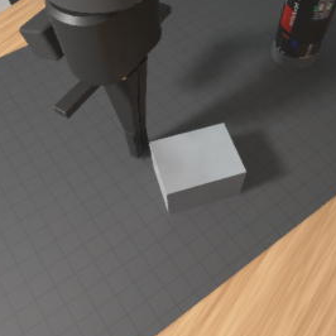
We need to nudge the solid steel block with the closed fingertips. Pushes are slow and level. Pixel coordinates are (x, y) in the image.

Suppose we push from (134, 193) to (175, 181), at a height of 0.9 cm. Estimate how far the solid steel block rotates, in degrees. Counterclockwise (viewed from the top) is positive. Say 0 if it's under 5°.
0
